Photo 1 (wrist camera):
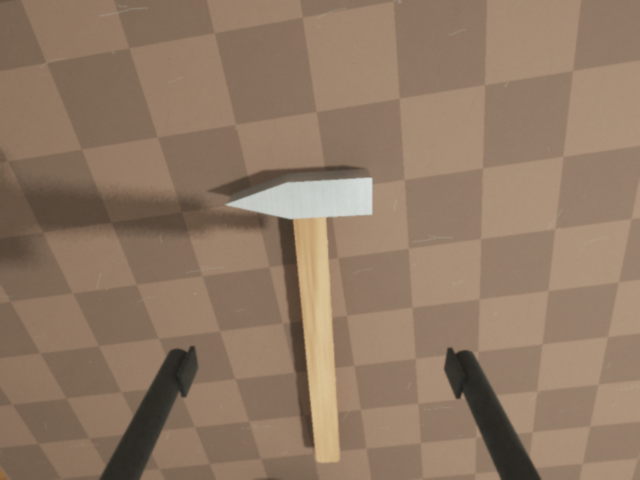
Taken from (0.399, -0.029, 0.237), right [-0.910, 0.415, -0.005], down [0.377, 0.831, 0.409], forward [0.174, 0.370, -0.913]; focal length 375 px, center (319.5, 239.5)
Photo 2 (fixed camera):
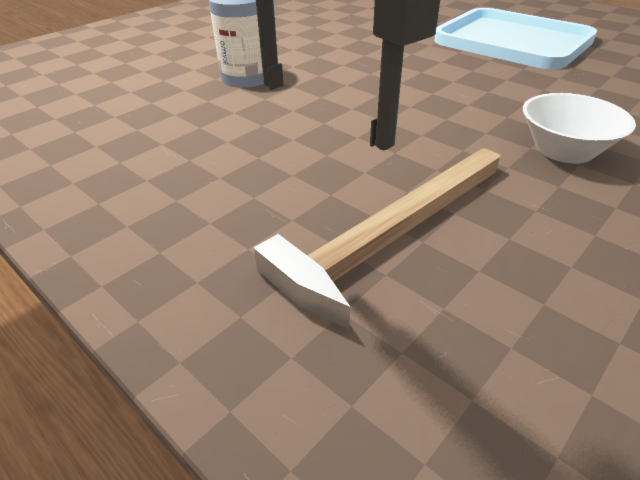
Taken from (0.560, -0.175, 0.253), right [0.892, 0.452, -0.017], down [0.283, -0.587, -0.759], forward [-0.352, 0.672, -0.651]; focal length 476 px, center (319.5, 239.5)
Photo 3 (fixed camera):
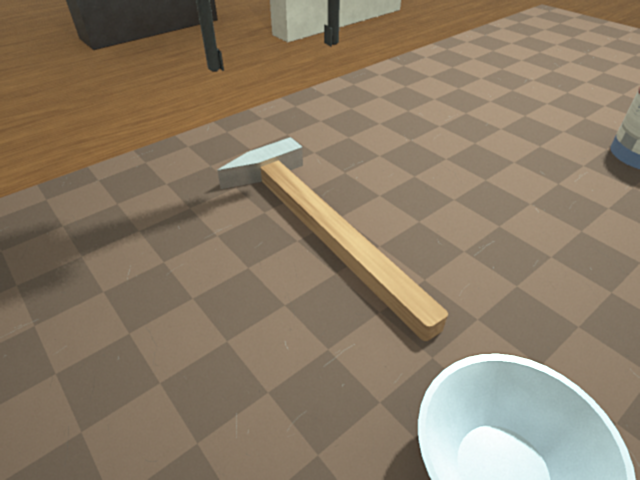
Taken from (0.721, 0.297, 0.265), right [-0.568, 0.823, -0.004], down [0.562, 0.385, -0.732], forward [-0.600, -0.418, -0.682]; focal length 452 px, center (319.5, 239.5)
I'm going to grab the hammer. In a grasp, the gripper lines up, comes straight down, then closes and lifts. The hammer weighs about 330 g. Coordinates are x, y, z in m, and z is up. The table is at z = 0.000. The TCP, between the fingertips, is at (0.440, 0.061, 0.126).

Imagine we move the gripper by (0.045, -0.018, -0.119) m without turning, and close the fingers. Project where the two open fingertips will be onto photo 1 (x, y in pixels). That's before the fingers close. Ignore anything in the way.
(178, 236) and (318, 236)

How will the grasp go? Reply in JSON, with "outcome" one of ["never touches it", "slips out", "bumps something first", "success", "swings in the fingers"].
{"outcome": "bumps something first"}
